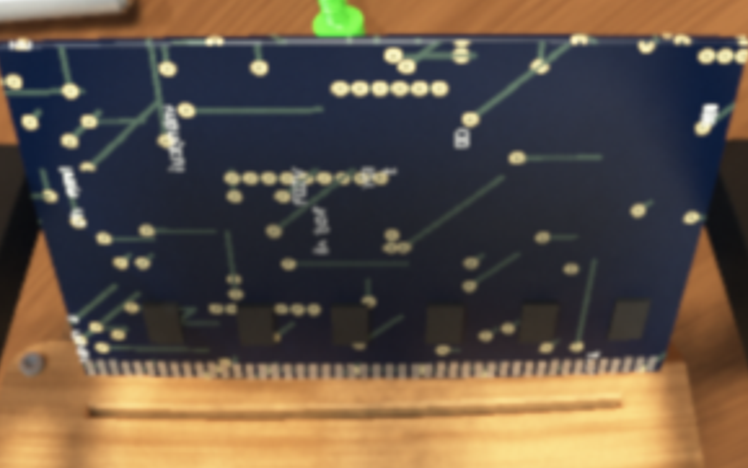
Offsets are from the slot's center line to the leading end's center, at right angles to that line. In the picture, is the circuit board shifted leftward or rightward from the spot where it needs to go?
It's shifted rightward.
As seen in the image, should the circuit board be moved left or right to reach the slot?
Left
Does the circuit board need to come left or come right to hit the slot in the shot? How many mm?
Left, 4 mm
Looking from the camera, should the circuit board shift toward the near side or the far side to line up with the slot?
Far side
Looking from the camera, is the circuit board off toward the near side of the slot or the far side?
Near side
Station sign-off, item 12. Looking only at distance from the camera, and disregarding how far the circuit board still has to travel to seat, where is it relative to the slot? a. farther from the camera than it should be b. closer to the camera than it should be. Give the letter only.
b
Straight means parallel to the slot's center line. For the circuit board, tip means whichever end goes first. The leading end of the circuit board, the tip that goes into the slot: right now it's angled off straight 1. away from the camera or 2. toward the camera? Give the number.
2
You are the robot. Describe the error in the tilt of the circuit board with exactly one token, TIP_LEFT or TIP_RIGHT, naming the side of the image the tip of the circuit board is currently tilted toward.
TIP_LEFT
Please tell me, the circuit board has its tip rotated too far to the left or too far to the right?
Too far to the left.
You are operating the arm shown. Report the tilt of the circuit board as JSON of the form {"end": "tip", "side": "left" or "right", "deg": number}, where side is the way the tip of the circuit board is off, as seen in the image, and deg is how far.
{"end": "tip", "side": "left", "deg": 3}
